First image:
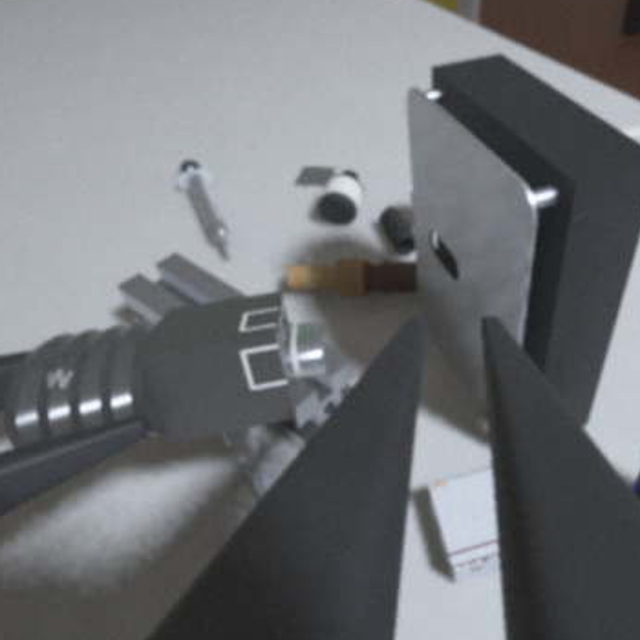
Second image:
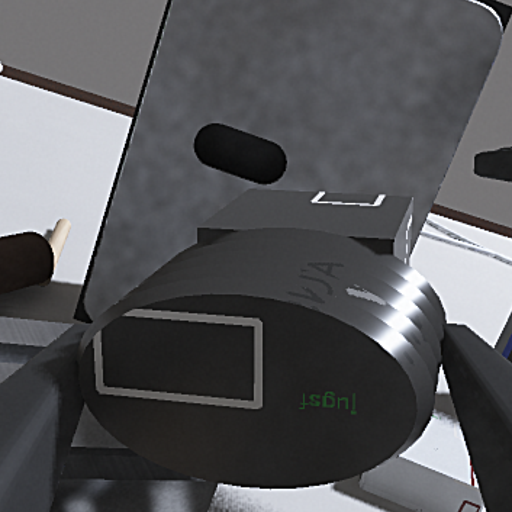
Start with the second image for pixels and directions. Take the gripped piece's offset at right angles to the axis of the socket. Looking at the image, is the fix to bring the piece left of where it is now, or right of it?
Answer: The fix is to bring it left.

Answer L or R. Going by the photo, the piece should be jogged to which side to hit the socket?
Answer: L

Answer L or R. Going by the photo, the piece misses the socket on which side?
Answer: R

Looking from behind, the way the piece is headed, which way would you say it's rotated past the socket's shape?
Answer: Counterclockwise.

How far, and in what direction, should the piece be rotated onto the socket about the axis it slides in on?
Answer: 20 degrees clockwise

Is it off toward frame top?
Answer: No

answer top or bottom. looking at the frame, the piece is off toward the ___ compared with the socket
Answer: bottom

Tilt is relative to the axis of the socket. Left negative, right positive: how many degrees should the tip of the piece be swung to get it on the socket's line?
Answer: -13°

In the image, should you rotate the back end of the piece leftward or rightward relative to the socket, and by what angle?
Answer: Rightward, 13°

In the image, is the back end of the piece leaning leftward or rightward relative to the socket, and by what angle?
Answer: Leftward, 13°

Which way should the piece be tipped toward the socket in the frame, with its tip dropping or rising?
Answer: rising

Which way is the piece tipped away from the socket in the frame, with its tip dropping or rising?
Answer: dropping

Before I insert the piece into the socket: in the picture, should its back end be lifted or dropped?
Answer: Dropped
